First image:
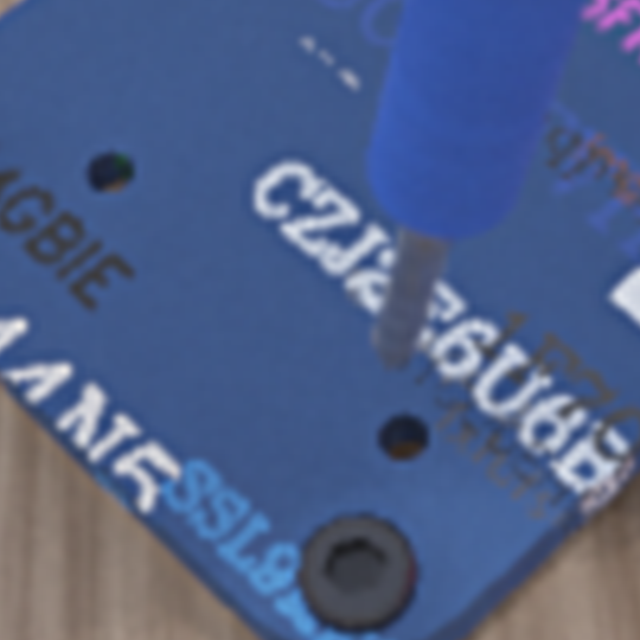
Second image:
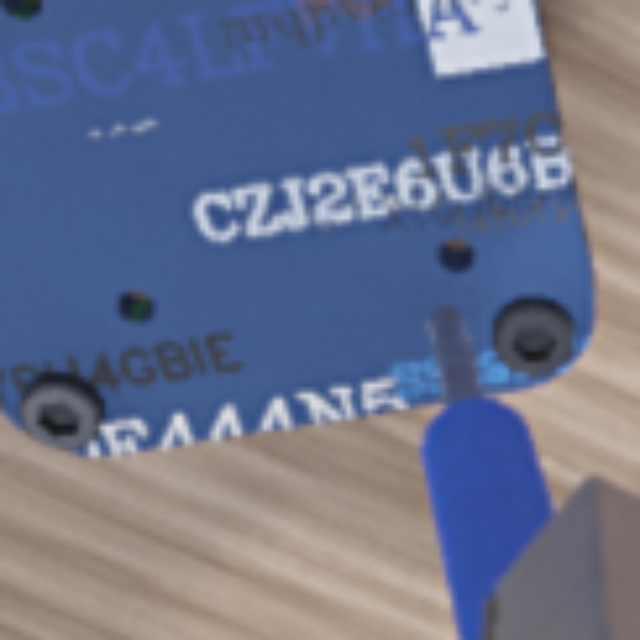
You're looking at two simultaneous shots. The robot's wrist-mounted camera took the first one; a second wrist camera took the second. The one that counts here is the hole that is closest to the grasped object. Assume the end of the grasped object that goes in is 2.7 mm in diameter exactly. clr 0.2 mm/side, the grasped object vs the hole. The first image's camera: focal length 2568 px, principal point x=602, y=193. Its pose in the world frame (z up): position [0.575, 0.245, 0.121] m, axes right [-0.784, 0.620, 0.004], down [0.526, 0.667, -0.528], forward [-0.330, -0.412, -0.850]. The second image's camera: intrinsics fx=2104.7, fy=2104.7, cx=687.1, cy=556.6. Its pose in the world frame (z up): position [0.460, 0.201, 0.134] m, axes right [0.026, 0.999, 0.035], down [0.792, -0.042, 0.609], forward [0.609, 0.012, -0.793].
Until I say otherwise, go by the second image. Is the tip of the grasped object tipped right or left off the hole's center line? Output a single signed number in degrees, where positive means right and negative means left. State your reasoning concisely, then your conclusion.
Tip at x=440, y=303
30 mm back along its center line: x=488, y=492
If it were straight, that would be at x=413, y=539
The difference has a component of 68.4 px right
At about 15.54 px/mm, that's 68.4 / 15.54 = 4.4 mm
Its tail end leans asin(4.4 / 30) = 8° that way, so its tip points left
Answer: -8
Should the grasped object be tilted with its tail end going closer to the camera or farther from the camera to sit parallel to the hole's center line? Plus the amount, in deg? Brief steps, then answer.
Tip at x=440, y=303
30 mm back along its center line: x=488, y=492
If it were straight, that would be at x=413, y=539
The difference has a component of 49.6 px closer to the camera
At about 12.41 px/mm, that's 49.6 / 12.41 = 4.0 mm
Its tail end leans asin(4.0 / 30) = 8° that way, so its tip points farther from the camera
Answer: 8° farther
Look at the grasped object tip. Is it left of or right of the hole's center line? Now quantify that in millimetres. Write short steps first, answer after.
Tip at x=440, y=303, hole at x=456, y=255
Gap along the axis ≈ 7.3 mm
Pushed straight in, it lands at x=445, y=255
Its miss has a component of 10.2 px left
Scale that way ≈ 12.74 px/mm
Offset = 10.2 / 12.74 = 0.8 mm
Answer: 0.8 mm left
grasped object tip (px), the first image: x=387, y=367
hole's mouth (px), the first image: x=403, y=437
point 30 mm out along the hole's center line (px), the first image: x=364, y=159
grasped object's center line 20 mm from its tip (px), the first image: x=435, y=204
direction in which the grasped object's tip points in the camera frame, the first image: [-0.19, 0.46, 0.87]
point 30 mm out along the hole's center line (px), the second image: x=433, y=474
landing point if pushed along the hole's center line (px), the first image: x=396, y=427
